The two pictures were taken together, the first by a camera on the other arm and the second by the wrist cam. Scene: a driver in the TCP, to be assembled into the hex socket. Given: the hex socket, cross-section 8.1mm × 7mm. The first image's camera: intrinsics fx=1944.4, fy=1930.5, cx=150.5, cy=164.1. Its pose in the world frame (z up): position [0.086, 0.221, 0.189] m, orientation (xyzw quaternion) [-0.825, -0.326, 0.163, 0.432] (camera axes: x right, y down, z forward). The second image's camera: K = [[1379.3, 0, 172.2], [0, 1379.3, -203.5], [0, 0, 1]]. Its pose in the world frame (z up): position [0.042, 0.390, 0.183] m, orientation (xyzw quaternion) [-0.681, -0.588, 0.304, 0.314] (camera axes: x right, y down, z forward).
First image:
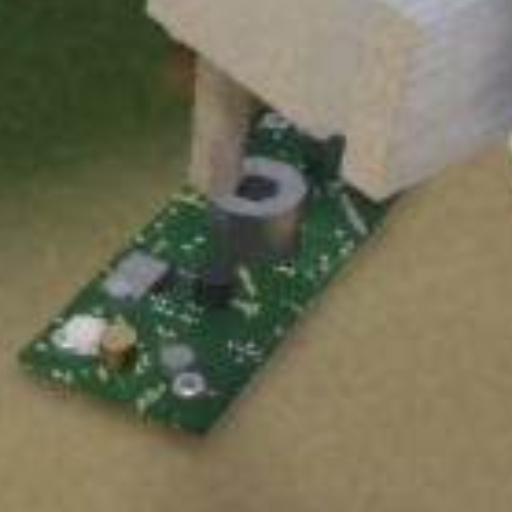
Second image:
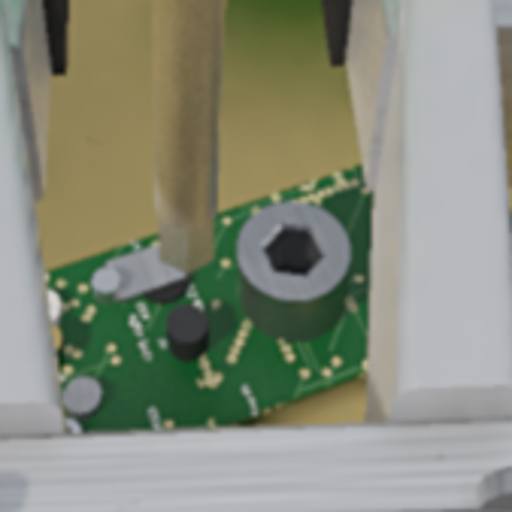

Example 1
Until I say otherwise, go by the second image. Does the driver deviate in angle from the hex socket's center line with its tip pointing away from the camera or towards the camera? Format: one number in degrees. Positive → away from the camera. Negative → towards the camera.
0
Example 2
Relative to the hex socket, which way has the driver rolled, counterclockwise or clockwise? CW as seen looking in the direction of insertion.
Clockwise
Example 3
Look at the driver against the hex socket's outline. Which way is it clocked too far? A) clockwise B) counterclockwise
A
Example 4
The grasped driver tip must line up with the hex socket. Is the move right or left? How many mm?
Right, 14.4 mm
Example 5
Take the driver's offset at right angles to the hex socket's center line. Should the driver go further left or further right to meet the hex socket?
right
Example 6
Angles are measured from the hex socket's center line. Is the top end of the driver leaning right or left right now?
Right
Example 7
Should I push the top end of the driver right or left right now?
Left
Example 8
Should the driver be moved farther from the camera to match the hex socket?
Yes
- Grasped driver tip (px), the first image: (215, 183)
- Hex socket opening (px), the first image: (255, 185)
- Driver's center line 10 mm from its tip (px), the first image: (220, 125)
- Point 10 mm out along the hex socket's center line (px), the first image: (258, 132)
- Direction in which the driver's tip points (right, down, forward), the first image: [-0.05, 0.83, 0.55]
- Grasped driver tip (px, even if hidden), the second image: (185, 249)
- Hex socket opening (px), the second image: (293, 249)
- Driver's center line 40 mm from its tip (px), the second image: (188, 43)
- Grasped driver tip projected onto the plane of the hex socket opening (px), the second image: (188, 294)
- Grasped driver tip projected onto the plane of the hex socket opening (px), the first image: (213, 240)
